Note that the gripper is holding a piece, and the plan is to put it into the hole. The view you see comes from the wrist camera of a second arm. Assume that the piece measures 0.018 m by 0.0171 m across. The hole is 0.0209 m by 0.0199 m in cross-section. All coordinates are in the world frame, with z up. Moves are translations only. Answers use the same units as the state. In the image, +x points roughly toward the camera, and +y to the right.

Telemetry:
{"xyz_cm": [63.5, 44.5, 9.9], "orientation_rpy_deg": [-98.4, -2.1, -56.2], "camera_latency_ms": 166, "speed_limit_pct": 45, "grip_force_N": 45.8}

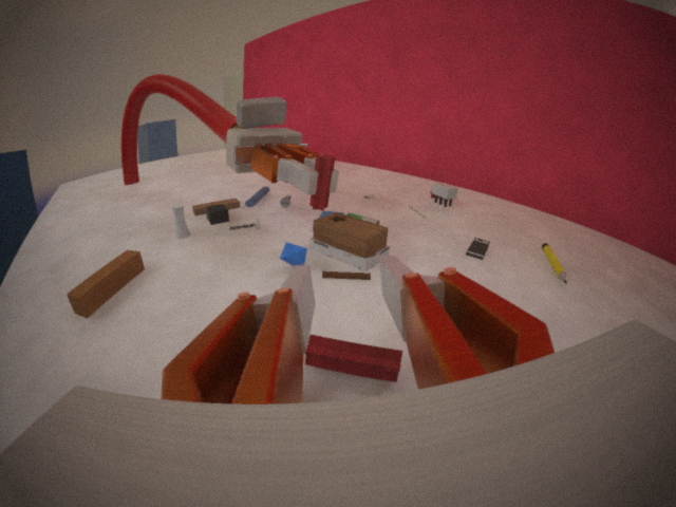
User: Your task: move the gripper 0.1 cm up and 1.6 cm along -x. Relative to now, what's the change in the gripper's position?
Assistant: [-1.6, 0.0, 0.1]
